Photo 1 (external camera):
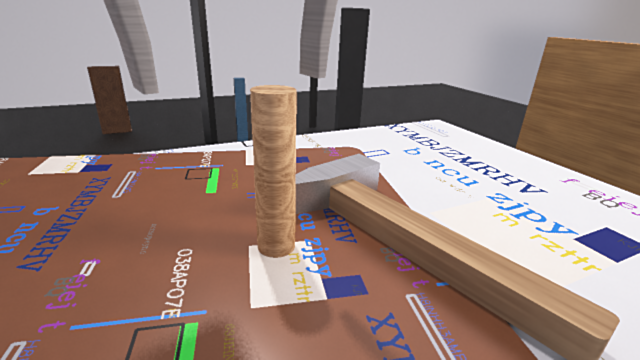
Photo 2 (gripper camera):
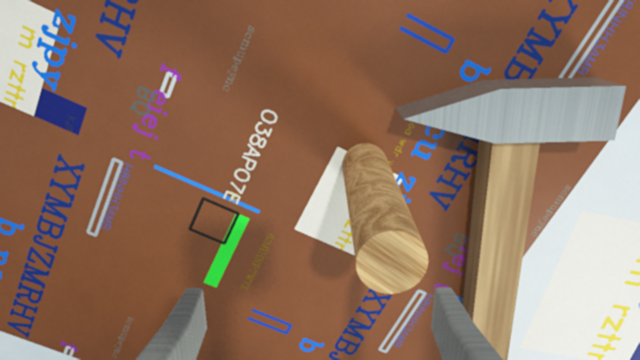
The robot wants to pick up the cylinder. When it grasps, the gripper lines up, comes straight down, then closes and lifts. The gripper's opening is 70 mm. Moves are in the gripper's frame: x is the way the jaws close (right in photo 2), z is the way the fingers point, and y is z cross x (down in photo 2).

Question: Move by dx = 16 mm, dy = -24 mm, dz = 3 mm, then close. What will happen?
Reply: The fingers miss it, and close on air.

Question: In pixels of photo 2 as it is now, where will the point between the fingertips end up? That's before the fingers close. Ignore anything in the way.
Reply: (374, 234)

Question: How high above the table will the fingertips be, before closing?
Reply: 99 mm

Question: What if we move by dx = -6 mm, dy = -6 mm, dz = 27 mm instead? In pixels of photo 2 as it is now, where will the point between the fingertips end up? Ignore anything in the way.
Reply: (301, 250)

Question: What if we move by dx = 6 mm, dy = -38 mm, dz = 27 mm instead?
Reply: (335, 162)

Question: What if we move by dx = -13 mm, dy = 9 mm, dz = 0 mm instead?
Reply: (279, 332)
